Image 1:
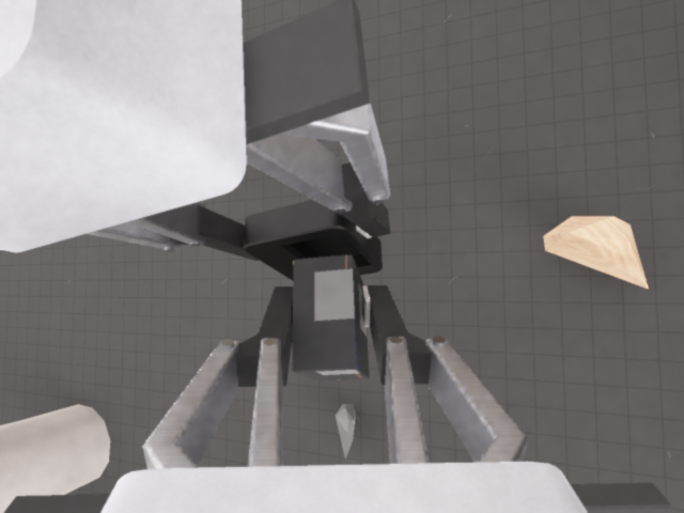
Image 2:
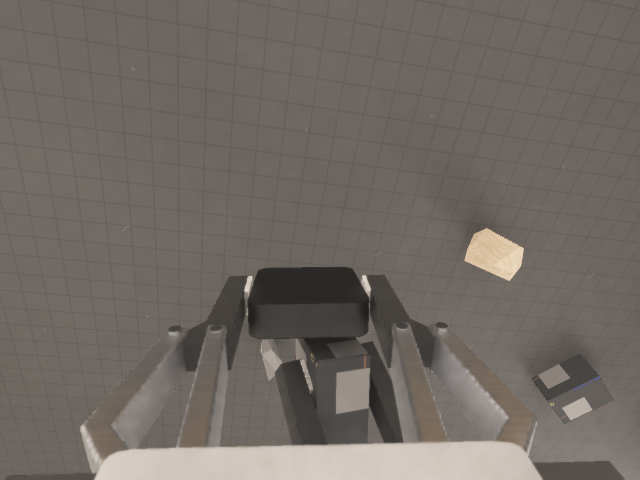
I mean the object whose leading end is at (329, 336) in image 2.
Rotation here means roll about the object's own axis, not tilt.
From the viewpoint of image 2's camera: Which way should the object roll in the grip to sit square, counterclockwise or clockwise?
counterclockwise
